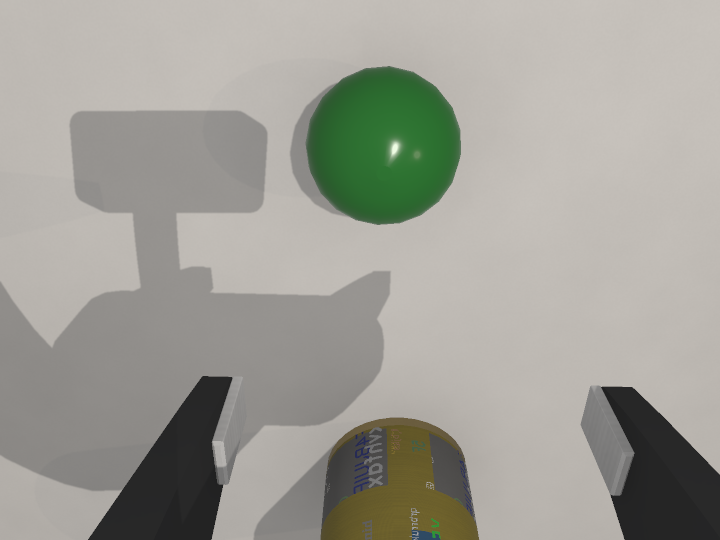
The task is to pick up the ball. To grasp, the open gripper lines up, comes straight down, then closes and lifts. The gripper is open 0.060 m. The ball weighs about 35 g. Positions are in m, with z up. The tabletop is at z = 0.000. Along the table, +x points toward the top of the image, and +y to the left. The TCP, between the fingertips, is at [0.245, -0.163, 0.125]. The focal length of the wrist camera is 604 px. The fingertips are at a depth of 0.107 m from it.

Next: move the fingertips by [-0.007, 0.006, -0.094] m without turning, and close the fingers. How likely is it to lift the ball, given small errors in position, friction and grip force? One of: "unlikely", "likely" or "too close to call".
unlikely
